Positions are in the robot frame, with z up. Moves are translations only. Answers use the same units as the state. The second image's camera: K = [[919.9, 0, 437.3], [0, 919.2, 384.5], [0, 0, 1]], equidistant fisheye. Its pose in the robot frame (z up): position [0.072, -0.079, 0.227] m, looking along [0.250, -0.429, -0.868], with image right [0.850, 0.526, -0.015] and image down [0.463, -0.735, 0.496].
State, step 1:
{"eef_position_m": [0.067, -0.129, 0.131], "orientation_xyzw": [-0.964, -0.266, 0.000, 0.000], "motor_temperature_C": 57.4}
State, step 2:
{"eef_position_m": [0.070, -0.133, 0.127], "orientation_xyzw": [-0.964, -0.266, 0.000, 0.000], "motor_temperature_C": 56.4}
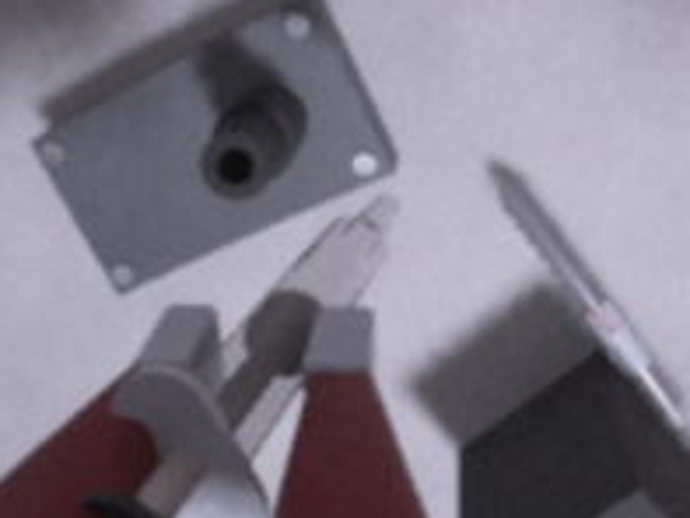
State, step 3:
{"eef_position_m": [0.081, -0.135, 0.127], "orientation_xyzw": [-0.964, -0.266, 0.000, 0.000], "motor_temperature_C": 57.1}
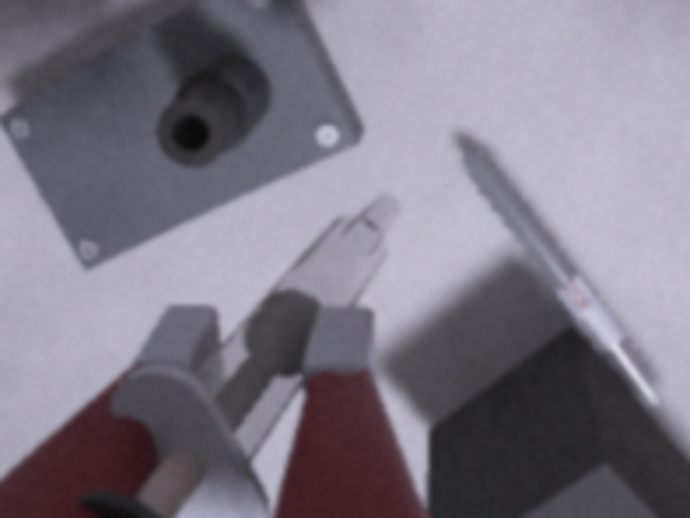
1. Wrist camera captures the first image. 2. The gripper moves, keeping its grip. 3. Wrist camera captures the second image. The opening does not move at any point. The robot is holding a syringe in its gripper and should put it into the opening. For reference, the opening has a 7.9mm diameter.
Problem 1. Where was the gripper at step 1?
[0.067, -0.129, 0.131]
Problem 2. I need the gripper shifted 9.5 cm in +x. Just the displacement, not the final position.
[0.095, 0.000, 0.000]
